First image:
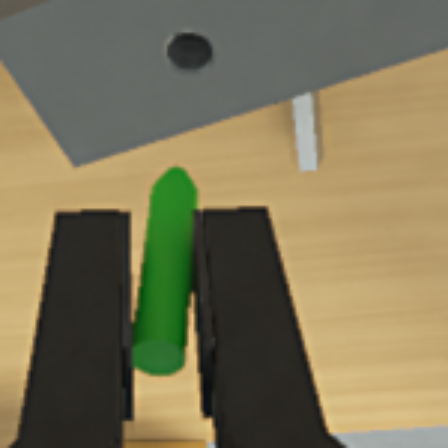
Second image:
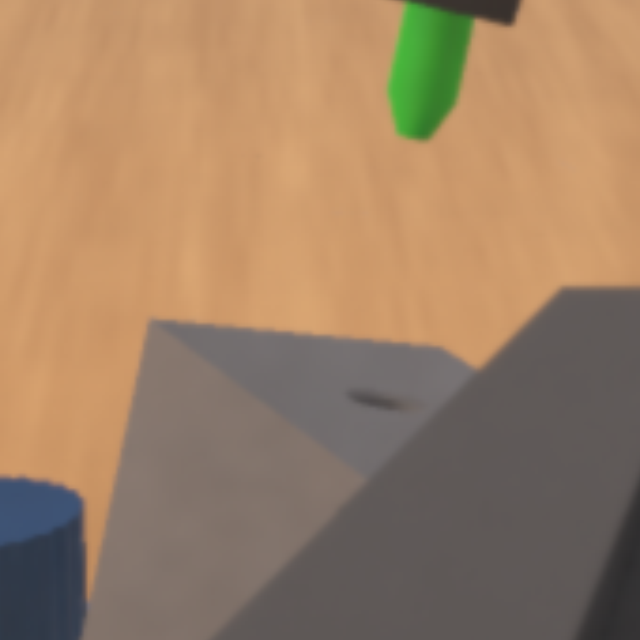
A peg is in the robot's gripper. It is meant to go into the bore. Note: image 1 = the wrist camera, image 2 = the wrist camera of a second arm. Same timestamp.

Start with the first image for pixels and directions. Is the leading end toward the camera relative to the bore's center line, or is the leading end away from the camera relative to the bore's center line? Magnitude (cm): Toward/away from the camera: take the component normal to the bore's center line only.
Away, 0.24 cm

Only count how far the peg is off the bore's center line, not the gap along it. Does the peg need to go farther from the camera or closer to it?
Closer to the camera, by 2.4 mm.

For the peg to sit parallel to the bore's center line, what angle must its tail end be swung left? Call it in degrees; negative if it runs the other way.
0

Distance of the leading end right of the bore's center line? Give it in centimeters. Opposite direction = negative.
0.00

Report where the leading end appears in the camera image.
[176, 174]

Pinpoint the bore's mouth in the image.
[189, 53]

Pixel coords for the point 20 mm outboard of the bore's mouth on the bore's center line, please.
[179, 150]

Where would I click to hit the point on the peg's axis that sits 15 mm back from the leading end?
[167, 265]

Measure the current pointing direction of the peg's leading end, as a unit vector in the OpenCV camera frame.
[0.09, -0.64, 0.76]

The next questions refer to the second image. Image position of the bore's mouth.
[388, 400]

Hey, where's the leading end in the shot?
[413, 137]

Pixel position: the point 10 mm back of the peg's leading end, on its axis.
[438, 17]

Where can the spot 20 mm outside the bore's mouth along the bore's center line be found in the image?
[438, 161]

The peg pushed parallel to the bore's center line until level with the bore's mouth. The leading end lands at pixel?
[358, 395]

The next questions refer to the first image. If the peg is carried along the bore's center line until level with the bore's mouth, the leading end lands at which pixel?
[187, 68]
